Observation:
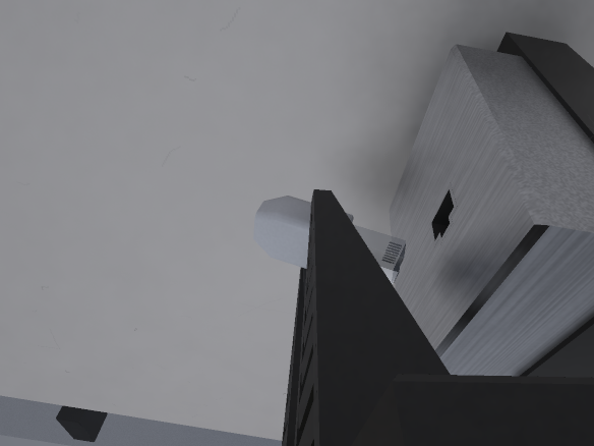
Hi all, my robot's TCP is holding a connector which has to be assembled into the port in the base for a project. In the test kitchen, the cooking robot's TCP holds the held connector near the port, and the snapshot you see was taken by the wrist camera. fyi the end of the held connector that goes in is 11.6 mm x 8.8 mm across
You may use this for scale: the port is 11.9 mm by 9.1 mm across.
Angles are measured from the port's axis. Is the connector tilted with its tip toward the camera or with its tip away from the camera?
It's tilted 8° with its tip toward the camera.
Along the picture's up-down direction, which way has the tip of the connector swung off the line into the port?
Downward
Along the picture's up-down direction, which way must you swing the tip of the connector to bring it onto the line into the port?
Upward
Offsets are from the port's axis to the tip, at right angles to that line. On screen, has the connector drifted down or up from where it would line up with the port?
Down
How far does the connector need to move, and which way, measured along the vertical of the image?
14.3 mm toward the top
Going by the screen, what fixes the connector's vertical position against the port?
Bring it higher
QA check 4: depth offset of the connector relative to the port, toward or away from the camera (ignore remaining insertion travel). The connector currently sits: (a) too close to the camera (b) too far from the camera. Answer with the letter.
b
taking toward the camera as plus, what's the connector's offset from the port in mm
-5.8 mm
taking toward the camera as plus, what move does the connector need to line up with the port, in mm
+5.8 mm
